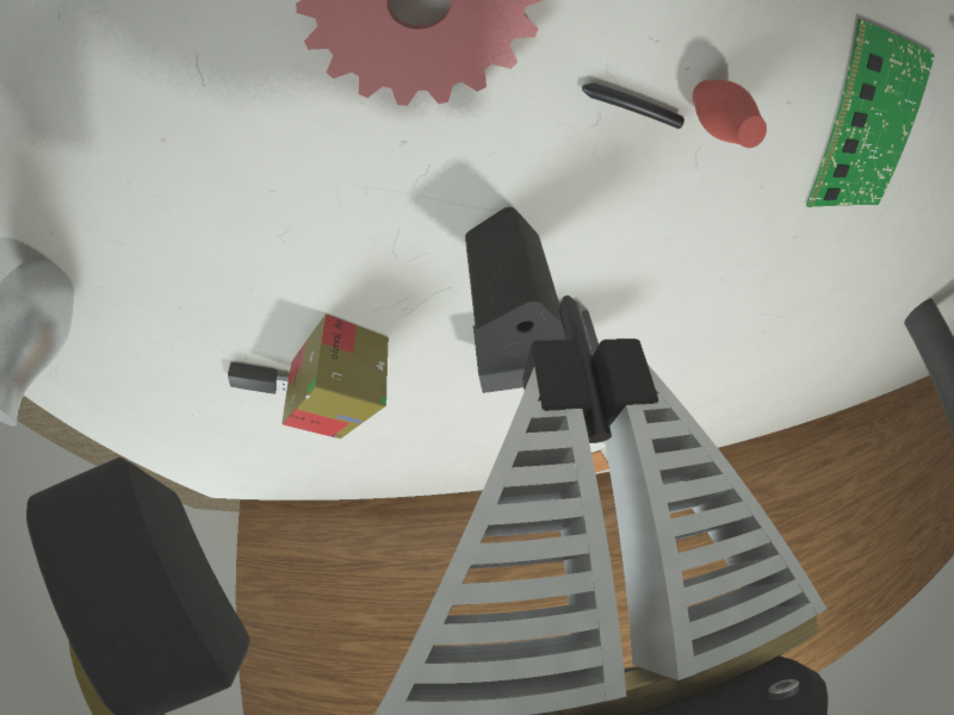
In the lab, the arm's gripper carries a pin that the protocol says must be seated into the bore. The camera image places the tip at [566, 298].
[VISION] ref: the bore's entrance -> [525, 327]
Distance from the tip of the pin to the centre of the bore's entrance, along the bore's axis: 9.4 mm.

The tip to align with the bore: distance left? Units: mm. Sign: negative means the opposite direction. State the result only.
+12.7
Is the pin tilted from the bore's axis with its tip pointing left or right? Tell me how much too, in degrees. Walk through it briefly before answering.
Tip at [566, 298]
30 mm back along its center line: [593, 409]
If it were straight, that would be at [597, 410]
The difference has a component of 4.2 px left
At about 4.86 px/mm, that's 4.2 / 4.86 = 0.9 mm
Its rear end leans asin(0.9 / 30) = 2° that way, so its tip points right
Answer: 2° right
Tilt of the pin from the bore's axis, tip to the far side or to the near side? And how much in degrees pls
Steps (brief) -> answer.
If it were straight, the pin would be seen about 52° from end-on
It's seen about 50° from end-on
Its rear end leans 52 - 50 = 2° to the near side, so its tip points to the far side
Answer: 2° to the far side
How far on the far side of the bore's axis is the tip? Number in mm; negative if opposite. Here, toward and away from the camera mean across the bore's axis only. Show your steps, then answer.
Tip at [566, 298], bore at [525, 327]
Gap along the axis ≈ 9.4 mm
Pushed straight in, it lands at [558, 270]
Its miss has a component of 46.9 px to the near side
Scale that way ≈ 2.23 px/mm
Offset = 46.9 / 2.23 = 21.0 mm
Answer: -21.0
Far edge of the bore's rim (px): [527, 331]
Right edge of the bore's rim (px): [534, 325]
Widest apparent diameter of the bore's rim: 17 px
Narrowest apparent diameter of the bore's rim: 10 px
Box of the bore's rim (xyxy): [517, 321, 534, 332]
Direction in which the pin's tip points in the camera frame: [-0.06, -0.83, 0.55]
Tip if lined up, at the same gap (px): [531, 353]
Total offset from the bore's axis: 24.6 mm
